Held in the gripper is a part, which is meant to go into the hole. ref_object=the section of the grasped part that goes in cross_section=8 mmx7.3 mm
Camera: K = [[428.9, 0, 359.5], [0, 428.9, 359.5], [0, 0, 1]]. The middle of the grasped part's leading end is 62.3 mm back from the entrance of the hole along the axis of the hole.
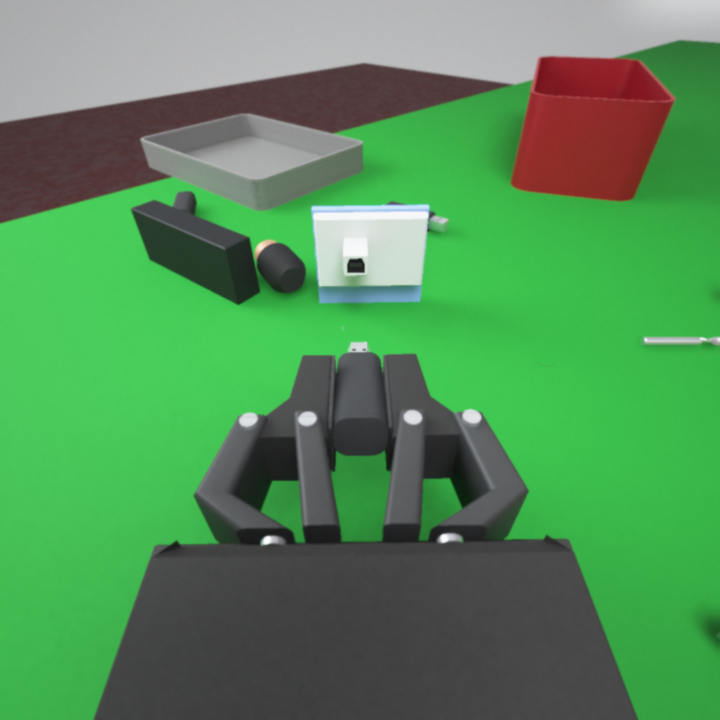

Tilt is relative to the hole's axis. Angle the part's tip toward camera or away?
toward
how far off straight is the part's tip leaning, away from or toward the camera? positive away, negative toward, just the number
+11.8°
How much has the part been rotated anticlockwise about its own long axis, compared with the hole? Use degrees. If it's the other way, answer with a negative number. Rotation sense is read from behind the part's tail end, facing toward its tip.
0.0
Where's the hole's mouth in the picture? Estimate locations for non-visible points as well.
(355, 265)
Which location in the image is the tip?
(359, 350)
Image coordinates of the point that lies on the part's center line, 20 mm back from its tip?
(359, 380)
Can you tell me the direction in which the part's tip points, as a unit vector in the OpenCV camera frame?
[-0.01, -0.50, 0.86]
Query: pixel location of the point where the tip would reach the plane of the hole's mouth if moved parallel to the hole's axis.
(357, 264)
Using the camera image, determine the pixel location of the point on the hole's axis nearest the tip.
(356, 352)
